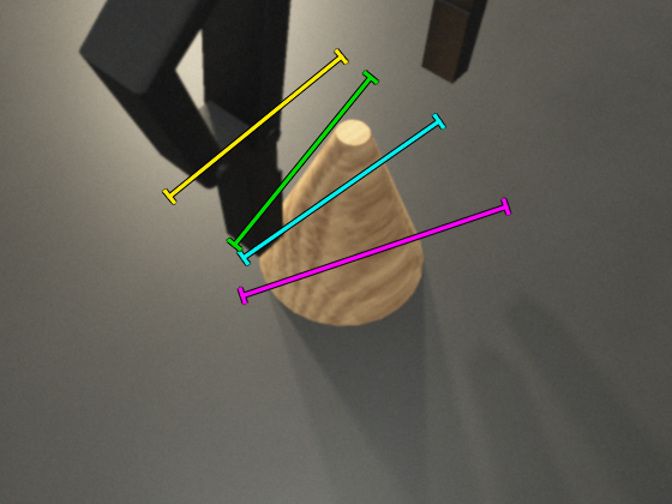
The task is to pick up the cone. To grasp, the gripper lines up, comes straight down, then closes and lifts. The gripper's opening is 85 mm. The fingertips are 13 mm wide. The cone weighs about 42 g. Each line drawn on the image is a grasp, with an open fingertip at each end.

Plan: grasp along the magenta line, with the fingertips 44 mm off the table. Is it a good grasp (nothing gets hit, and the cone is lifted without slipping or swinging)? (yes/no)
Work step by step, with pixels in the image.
Open fingertips: (242, 295) and (506, 206)
Way in: clear.
Between the pads: nothing. They close 10 mm to the side of it.
Answer: no
